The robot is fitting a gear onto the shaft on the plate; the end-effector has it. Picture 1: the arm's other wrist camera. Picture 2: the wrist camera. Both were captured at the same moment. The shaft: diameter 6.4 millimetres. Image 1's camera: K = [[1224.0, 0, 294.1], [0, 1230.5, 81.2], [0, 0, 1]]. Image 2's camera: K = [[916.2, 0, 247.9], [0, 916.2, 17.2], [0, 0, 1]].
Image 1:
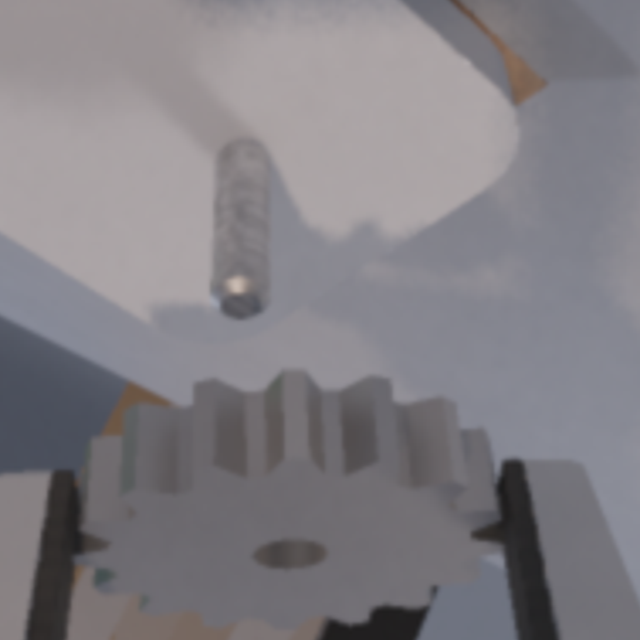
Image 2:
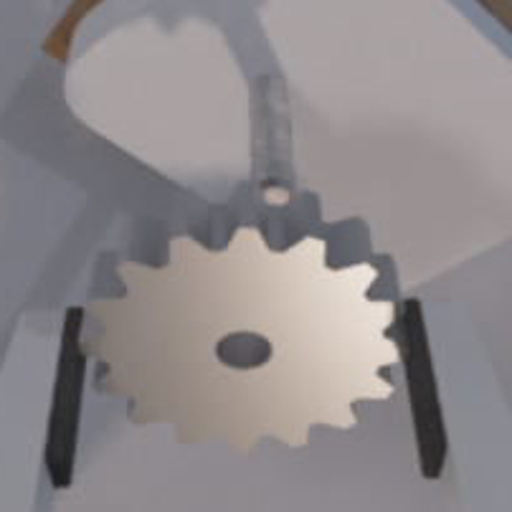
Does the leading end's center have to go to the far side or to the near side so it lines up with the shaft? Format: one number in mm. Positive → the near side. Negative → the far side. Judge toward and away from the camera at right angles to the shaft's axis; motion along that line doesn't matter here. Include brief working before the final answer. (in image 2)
Image 2: leading end at [244, 299], shaft at [274, 197]
Image 1: leading end at [287, 473], shaft at [240, 306]
Let g be the gap along the axis, d the offset away from image 2's camera, and s the offset to the right in image 2
s ≈ -4.5 mm
In image 2 it looks 12.4 mm out along the axis: 0.77 g + 0.64 d + 0.01 s = 12.4
In image 1 it looks 15.5 mm out along the axis: 0.76 g - 0.65 d + 0.05 s = 15.5
Solving: g = 18.4 mm, d = -2.7 mm
Final answer: -2.7
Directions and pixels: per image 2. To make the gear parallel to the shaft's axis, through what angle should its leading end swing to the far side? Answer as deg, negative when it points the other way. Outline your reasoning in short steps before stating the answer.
Leading end at [244, 299]
10 mm back along its center line: [244, 366]
If it were straight, that would be at [245, 374]
The difference has a component of 6.6 px to the near side
At about 4.54 px/mm, that's 6.6 / 4.54 = 1.5 mm
Its tail end leans asin(1.5 / 10) = 9° that way, so its leading end points to the far side
Final answer: -9
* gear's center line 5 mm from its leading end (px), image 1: [289, 525]
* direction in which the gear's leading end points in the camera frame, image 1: [-0.04, -0.74, 0.67]
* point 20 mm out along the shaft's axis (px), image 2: [281, 321]
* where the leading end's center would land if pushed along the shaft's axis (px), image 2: [241, 186]
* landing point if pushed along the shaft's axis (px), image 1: [284, 321]
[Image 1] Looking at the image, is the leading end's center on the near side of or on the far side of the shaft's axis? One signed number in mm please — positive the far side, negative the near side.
+2.5
